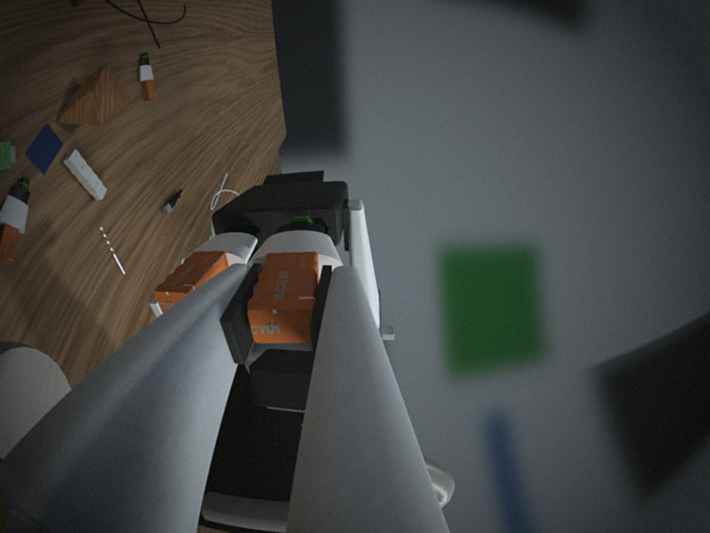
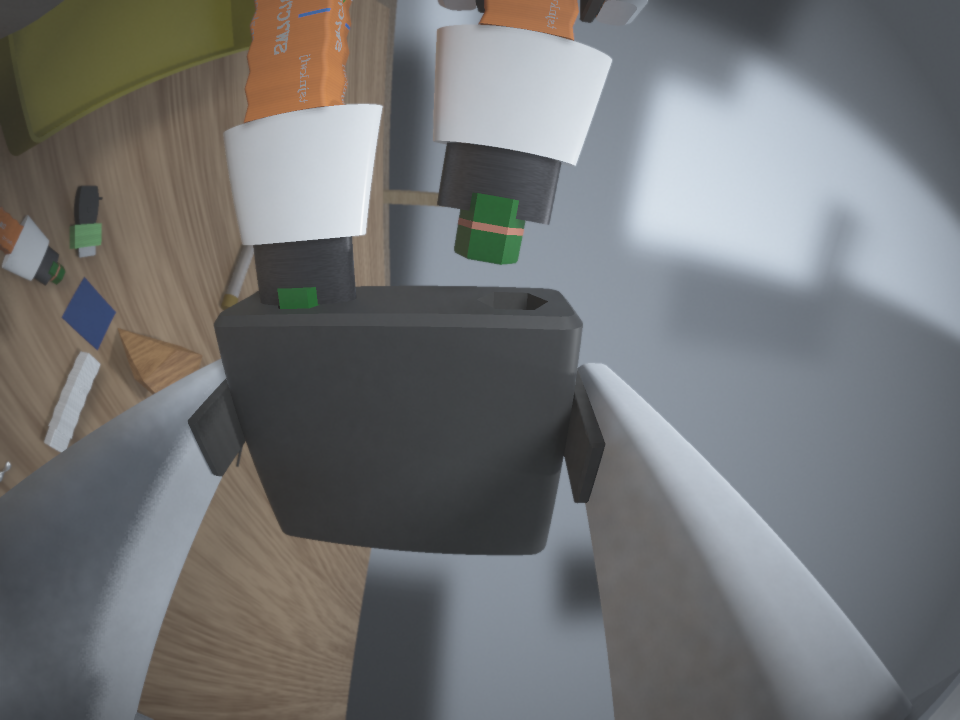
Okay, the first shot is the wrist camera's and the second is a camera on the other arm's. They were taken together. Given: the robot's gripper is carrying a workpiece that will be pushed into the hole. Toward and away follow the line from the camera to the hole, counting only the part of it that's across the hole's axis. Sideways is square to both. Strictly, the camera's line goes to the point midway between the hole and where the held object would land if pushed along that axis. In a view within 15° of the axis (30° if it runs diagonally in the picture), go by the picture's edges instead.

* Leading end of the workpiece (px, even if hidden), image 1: (301, 223)
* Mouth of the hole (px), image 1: (316, 229)
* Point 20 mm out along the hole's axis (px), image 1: (307, 248)
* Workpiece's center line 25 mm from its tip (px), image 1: (296, 248)
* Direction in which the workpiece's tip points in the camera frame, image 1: [-0.10, -0.46, 0.88]
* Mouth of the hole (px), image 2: (512, 300)
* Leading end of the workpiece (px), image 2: (485, 257)
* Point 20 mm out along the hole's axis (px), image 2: (517, 175)
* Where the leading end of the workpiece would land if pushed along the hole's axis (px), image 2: (484, 292)
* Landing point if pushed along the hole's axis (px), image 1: (304, 219)

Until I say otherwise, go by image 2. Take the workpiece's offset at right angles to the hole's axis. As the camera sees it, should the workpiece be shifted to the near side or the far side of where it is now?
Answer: the near side

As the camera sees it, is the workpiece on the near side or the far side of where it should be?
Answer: the far side

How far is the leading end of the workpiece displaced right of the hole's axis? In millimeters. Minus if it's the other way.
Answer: -5

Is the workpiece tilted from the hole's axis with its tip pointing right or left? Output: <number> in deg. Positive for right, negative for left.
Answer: -9

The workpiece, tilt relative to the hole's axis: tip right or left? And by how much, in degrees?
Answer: 9° left

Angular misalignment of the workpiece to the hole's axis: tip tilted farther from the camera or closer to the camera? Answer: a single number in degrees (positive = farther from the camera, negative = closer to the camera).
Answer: -1

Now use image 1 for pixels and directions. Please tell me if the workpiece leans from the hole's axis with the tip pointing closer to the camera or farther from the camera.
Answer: Farther

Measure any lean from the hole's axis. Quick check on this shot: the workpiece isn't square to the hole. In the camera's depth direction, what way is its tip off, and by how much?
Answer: Away from the camera, 5°
